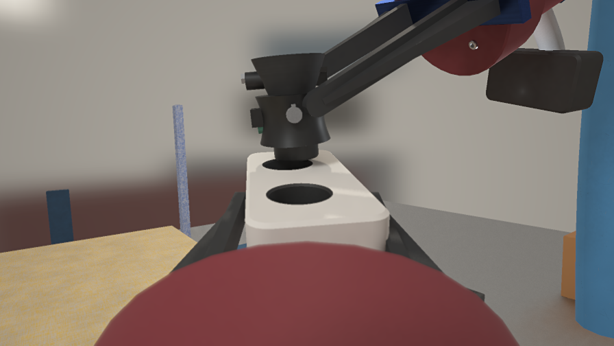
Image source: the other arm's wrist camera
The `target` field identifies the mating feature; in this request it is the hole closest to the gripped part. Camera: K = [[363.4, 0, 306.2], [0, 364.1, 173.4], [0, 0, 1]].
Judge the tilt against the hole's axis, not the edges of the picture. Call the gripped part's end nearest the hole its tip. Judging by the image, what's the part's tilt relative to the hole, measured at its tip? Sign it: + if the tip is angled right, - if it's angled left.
4°

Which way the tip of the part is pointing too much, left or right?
It points too much to the right.

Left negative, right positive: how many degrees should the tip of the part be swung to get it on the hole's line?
-4°

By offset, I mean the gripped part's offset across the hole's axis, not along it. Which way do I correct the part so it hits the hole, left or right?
left

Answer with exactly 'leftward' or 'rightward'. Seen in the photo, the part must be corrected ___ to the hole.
leftward

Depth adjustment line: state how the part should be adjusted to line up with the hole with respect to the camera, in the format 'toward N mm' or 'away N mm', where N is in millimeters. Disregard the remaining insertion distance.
toward 4 mm
